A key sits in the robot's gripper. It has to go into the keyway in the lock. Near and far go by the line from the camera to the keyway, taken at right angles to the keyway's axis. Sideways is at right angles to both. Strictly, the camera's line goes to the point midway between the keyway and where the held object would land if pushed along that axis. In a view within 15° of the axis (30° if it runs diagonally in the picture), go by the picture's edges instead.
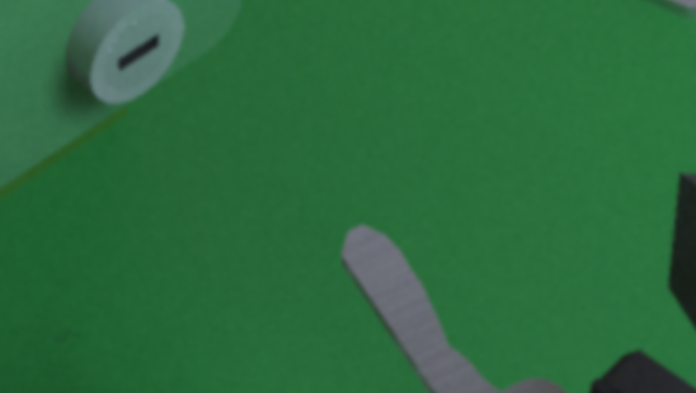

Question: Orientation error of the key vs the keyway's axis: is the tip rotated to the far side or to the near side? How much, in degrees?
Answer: 8° to the far side
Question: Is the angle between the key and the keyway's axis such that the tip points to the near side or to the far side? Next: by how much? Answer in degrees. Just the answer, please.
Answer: 8° to the far side
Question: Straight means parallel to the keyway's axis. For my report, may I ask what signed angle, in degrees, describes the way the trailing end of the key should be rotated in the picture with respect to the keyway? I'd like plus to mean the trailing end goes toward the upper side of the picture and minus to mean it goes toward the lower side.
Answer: +14°
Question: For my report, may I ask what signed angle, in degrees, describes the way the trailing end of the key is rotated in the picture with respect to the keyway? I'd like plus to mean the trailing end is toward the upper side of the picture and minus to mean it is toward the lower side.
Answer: -14°
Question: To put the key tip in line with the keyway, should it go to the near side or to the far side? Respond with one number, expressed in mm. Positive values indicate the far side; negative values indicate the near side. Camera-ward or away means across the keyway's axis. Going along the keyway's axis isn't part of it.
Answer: -1
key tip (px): [355, 233]
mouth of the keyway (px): [138, 52]
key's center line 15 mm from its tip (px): [410, 311]
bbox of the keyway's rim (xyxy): [117, 33, 158, 72]
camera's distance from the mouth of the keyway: 24.0 cm
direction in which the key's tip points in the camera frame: [-0.45, -0.64, 0.62]
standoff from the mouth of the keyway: 48 mm
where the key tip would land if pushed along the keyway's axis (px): [138, 55]
